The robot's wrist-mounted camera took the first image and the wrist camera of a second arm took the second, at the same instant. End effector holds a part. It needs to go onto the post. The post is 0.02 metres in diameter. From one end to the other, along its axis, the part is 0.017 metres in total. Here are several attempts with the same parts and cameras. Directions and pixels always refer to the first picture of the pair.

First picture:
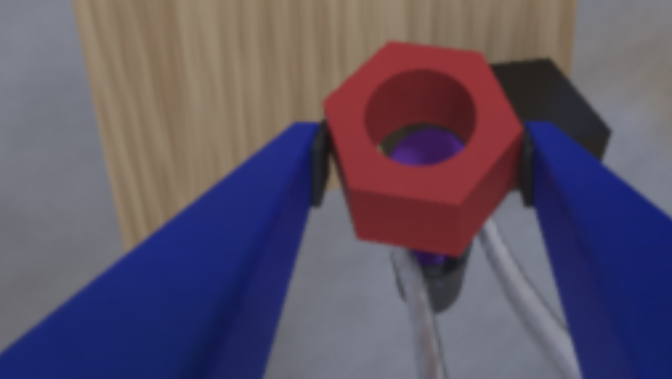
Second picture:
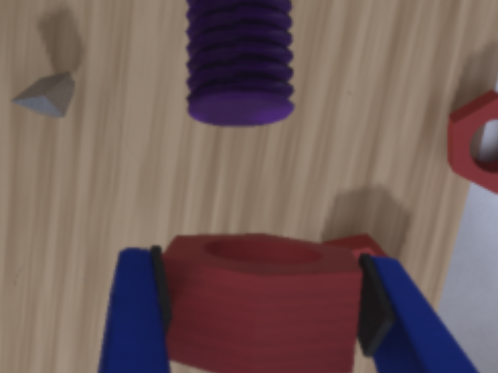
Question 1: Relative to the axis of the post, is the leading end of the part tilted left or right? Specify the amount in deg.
Right, 1°
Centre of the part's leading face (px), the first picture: [422, 168]
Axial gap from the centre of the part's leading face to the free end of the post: 26 mm

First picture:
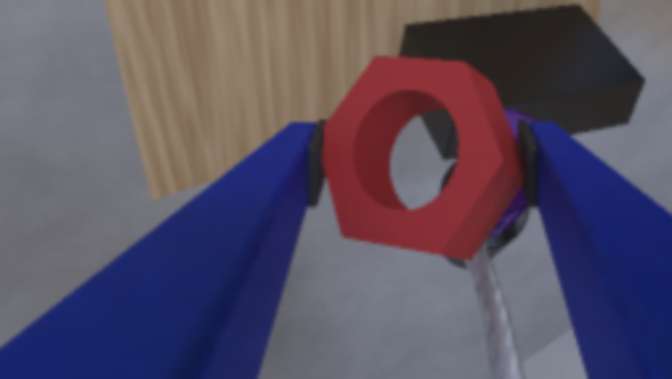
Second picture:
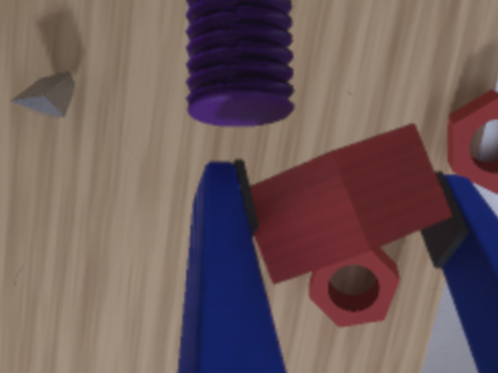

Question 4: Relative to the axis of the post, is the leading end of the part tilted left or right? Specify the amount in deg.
Right, 22°
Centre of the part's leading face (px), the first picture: [438, 162]
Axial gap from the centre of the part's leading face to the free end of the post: 9 mm

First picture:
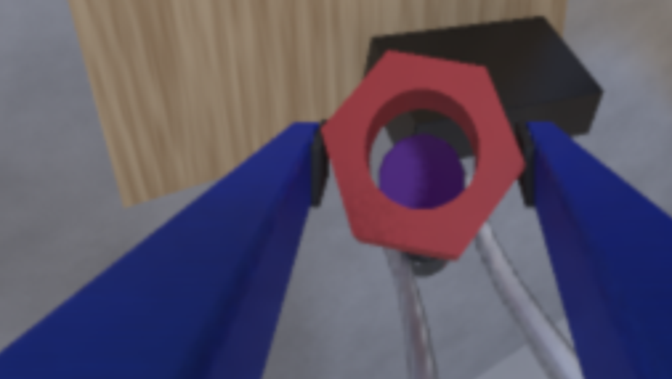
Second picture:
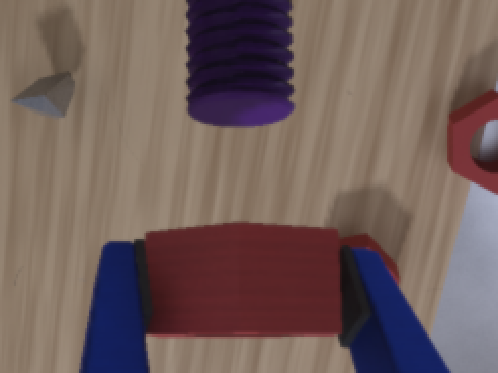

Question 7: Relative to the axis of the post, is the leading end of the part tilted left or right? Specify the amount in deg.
0°
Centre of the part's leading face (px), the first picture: [422, 162]
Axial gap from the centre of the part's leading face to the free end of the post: 23 mm
